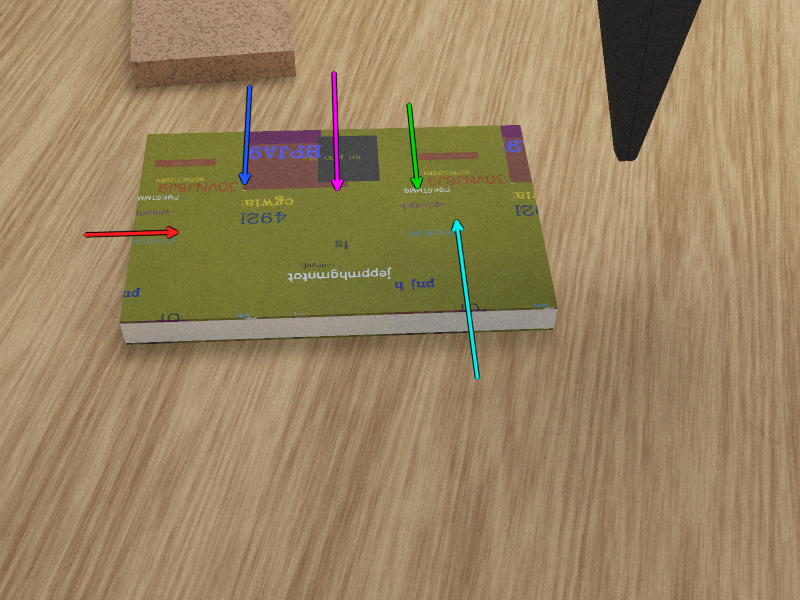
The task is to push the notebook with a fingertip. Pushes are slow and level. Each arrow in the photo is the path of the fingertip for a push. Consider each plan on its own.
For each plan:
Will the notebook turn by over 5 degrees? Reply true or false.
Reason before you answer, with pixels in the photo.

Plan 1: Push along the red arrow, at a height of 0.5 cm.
Center of mass: [338, 226]
Path: [86, 234] to [176, 232]
The line of the push goes through the center of mass.
That leaves almost no lever to turn it.
Answer: false

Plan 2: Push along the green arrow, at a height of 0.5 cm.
Center of mass: [338, 226]
Path: [409, 104] to [417, 186]
Looking along the push, its line passes 2.7 cm left of the center of mass.
Pushing on the left turns it clockwise.
Answer: true
